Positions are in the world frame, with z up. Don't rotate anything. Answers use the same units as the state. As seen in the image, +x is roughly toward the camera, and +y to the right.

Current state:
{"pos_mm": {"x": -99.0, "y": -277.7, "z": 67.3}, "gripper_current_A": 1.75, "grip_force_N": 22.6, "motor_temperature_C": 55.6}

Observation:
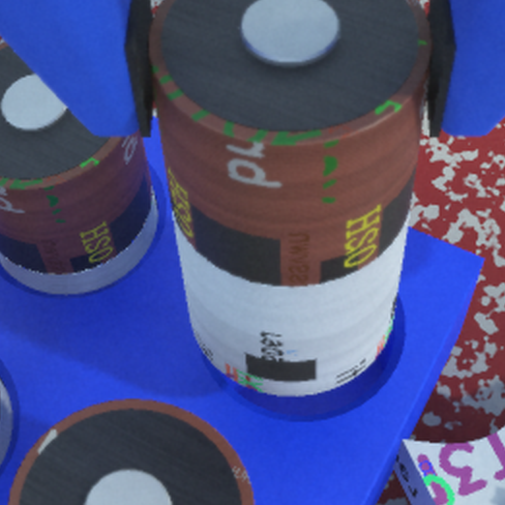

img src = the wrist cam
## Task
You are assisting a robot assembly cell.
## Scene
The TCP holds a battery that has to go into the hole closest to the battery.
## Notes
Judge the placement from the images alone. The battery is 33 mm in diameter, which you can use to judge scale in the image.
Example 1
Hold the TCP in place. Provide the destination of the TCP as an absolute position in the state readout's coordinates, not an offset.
{"x": -99.0, "y": -277.7, "z": 67.3}
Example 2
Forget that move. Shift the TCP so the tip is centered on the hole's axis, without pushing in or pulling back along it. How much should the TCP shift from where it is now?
{"x": -4.4, "y": 2.1, "z": 0.0}
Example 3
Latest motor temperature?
55.6 C
